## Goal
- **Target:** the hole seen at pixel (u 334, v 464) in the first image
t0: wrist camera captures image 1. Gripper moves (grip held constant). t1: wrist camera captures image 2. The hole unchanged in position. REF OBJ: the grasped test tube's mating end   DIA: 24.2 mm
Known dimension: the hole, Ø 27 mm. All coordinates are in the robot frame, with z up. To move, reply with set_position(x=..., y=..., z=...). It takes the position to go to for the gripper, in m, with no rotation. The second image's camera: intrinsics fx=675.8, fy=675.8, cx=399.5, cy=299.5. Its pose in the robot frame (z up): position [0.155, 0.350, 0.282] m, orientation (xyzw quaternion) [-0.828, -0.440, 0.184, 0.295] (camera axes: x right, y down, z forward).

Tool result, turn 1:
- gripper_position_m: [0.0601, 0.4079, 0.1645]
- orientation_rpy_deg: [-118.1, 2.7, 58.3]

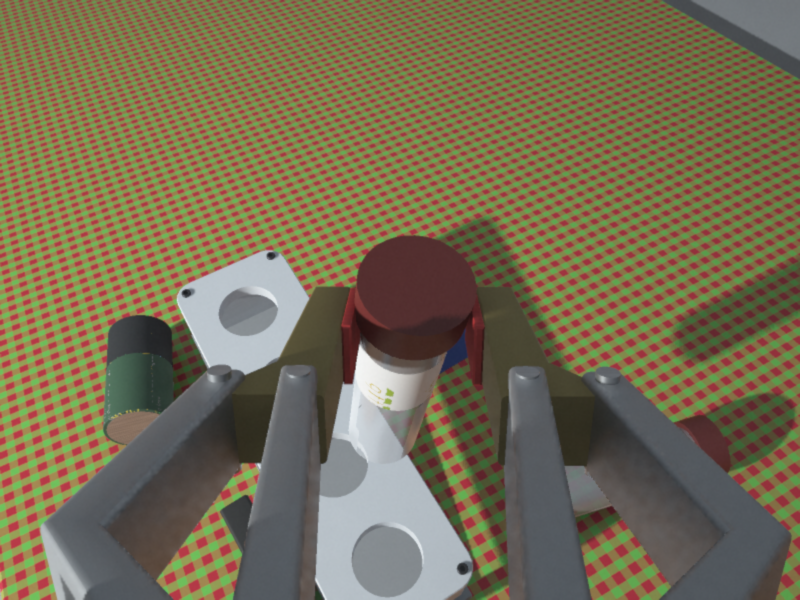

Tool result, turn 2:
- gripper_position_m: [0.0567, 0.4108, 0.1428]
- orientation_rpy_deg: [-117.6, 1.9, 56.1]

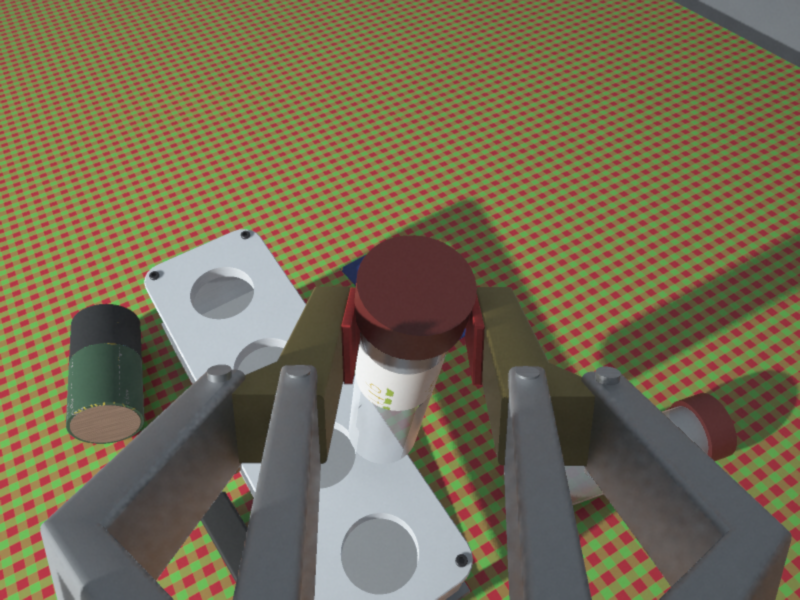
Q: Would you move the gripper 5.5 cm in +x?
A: set_position(x=0.1117, y=0.4108, z=0.1428)
